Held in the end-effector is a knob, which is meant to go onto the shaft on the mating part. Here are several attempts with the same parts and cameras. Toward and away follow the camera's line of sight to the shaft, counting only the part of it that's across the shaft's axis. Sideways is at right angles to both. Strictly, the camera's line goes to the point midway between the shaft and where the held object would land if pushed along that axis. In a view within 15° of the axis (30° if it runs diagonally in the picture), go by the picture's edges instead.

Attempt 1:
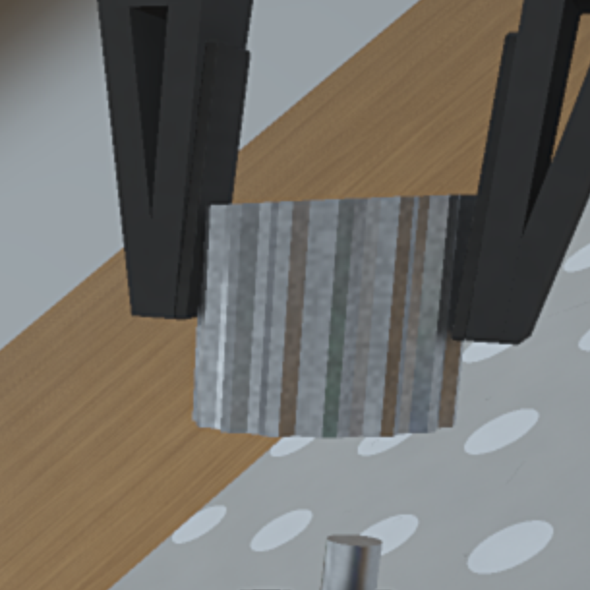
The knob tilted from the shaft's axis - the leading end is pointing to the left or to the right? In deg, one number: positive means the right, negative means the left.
2
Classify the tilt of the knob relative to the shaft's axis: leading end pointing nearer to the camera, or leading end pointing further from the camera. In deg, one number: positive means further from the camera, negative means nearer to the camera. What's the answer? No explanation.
0
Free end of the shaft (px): (354, 540)

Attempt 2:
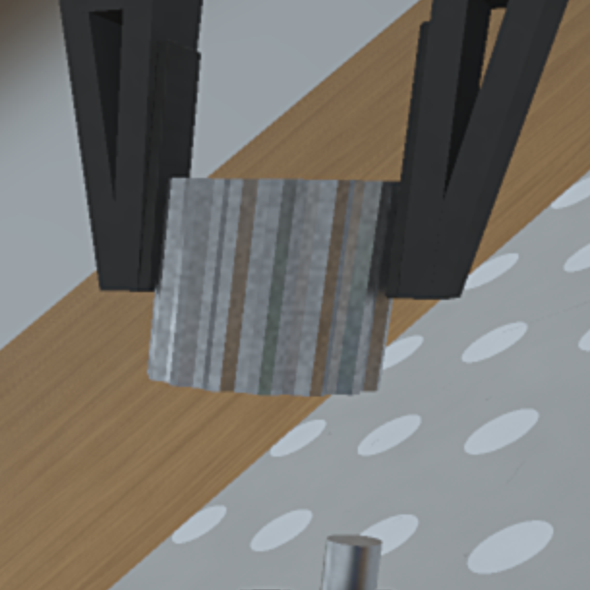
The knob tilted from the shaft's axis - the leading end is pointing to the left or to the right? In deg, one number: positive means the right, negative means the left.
-1
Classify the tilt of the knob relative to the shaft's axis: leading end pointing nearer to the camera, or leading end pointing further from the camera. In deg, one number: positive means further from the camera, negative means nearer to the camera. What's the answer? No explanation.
1
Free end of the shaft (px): (354, 540)

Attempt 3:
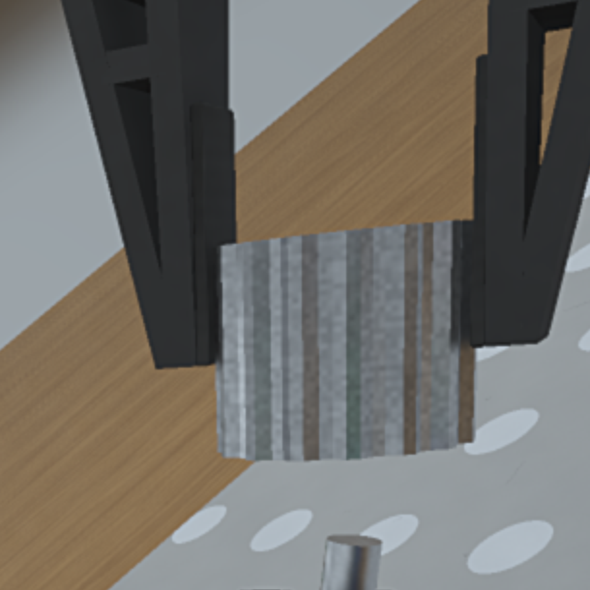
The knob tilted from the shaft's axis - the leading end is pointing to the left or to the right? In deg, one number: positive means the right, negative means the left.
7
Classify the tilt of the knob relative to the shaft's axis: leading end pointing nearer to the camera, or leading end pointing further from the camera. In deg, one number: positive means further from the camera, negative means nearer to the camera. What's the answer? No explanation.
-2
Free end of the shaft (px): (354, 540)

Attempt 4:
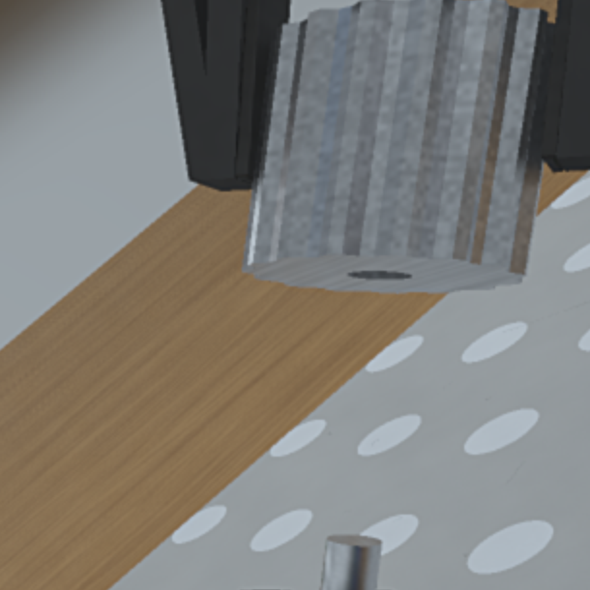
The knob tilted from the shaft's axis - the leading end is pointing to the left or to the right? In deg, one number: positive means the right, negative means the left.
-1
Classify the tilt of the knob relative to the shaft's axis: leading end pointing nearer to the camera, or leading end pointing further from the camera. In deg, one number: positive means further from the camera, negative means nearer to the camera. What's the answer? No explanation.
-10
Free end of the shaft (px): (354, 540)

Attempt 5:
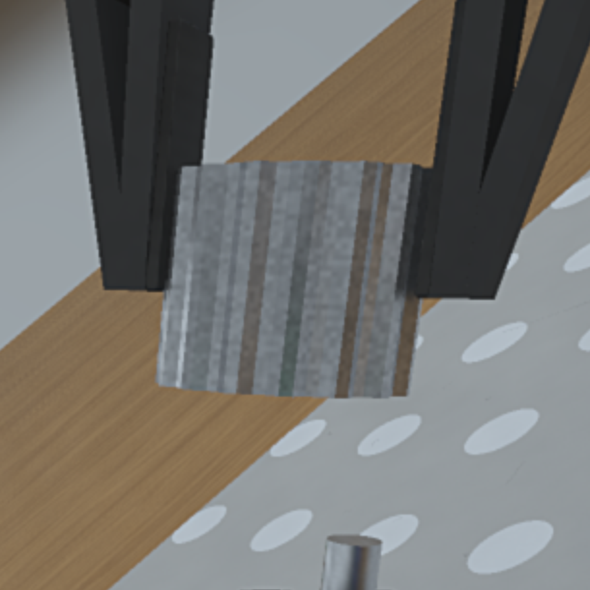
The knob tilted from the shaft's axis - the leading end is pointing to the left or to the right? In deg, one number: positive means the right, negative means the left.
-1
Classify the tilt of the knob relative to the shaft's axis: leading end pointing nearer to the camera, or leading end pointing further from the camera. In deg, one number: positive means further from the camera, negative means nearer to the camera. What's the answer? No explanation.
-3
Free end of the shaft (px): (354, 540)

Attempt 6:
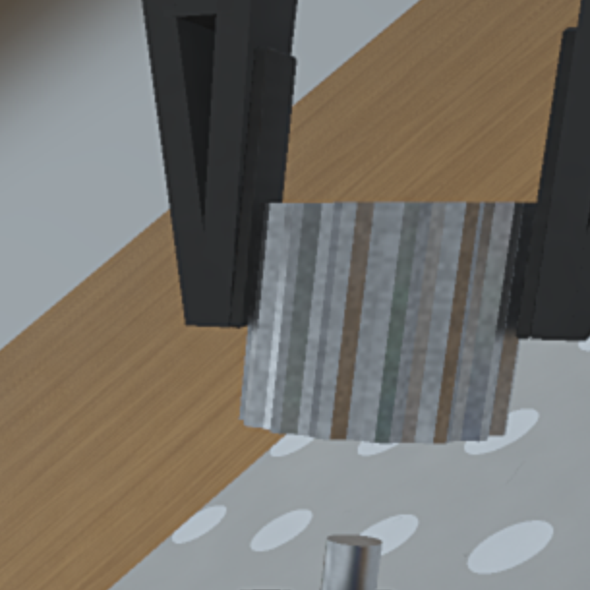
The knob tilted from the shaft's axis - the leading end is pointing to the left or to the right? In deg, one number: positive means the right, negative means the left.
0
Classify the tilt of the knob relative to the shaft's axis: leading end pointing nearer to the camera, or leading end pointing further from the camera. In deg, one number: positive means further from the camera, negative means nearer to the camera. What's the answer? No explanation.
0
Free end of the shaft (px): (354, 540)

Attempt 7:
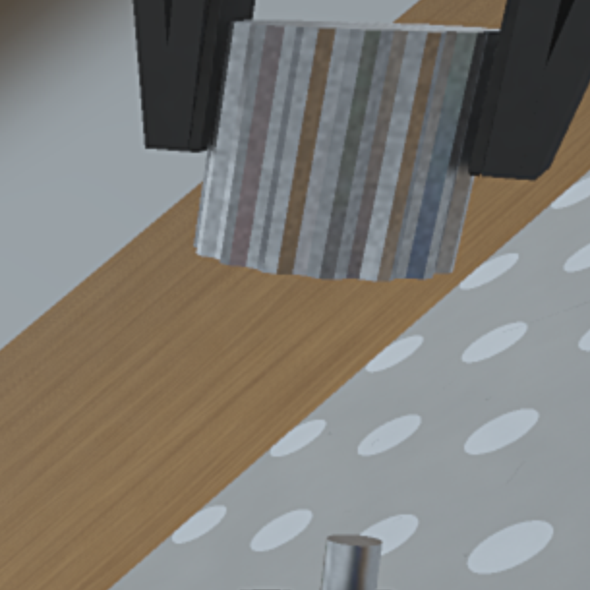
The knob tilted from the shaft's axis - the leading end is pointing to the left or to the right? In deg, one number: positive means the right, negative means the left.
-4
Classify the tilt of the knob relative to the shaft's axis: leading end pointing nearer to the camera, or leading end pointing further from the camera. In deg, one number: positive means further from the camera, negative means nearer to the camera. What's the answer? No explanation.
8
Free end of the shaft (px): (354, 540)

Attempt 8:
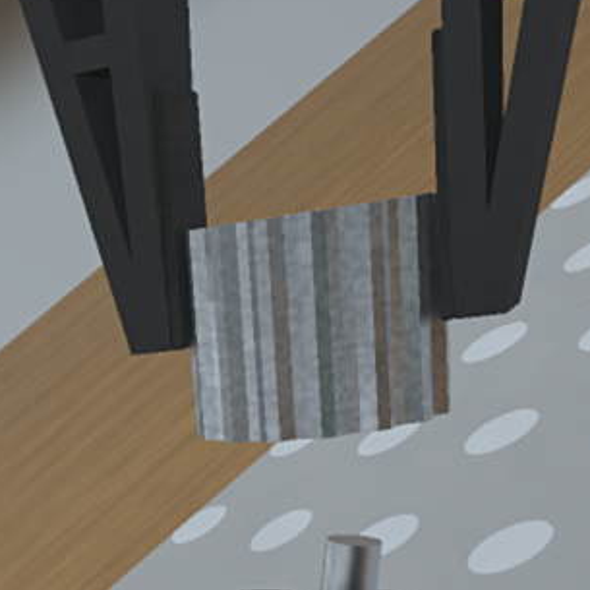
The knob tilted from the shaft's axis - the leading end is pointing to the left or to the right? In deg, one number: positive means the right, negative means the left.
9
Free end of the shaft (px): (354, 540)
